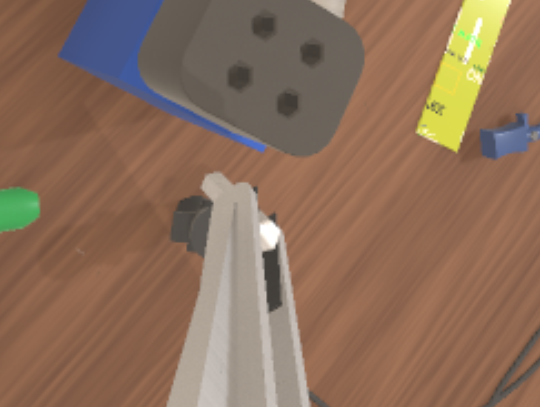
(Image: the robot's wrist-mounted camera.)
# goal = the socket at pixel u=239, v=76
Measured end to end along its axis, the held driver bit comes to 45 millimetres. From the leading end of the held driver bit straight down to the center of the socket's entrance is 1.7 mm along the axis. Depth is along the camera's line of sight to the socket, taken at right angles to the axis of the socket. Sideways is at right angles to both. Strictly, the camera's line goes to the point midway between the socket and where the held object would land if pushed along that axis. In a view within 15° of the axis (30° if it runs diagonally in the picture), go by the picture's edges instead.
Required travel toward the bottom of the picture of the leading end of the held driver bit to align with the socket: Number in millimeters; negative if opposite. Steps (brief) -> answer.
Leading end at [213, 184], socket at [239, 76]
Gap along the axis ≈ 1.7 mm
Pushed straight in, it lands at [211, 183]
Its miss has a component of 109.2 px toward the bottom of the picture
Scale that way ≈ 3.89 px/mm
Offset = 109.2 / 3.89 = 28.1 mm
Final answer: -28.1
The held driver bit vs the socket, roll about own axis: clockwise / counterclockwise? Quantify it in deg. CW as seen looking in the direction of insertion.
Clockwise, 23°
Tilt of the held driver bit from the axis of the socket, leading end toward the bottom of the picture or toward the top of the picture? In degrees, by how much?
Up, 4°
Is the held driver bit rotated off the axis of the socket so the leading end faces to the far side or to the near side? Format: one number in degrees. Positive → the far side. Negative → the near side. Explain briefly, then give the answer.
Leading end at [213, 184]
30 mm back along its center line: [245, 216]
If it were straight, that would be at [263, 213]
The difference has a component of 15.3 px to the near side
At about 3.95 px/mm, that's 15.3 / 3.95 = 3.9 mm
Its back end leans asin(3.9 / 30) = 7° that way, so its leading end points to the far side
Final answer: 7
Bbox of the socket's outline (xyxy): [228, 63, 250, 90]
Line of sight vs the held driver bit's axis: 19°
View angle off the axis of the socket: 25°
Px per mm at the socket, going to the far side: 3.4
